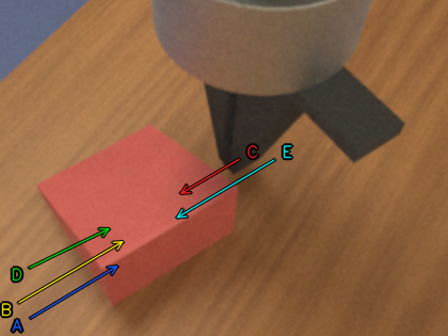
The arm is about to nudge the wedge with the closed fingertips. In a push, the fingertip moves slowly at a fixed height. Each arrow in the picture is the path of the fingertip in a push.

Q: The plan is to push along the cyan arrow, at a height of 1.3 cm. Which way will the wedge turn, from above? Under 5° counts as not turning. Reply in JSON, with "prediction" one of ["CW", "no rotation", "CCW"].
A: {"prediction": "CW"}
